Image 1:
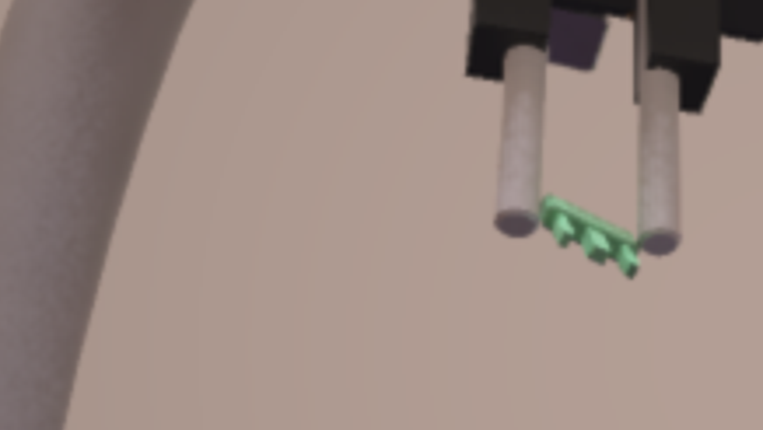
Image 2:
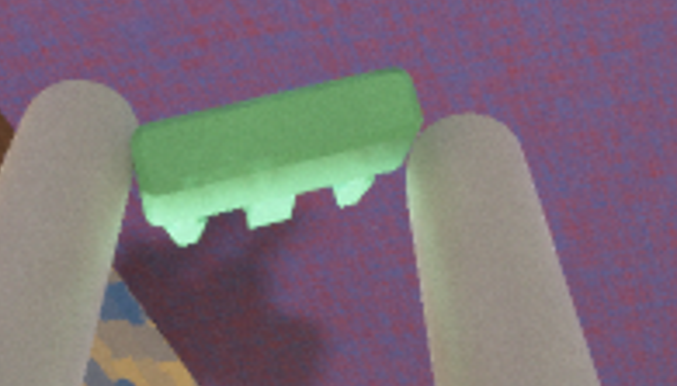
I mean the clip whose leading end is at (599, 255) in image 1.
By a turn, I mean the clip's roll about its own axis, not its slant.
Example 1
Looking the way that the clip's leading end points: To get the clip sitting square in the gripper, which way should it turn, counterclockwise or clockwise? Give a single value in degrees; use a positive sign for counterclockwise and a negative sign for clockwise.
-18
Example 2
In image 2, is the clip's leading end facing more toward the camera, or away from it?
Away
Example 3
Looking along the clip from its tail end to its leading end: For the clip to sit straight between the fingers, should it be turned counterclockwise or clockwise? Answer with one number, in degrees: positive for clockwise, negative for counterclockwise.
18
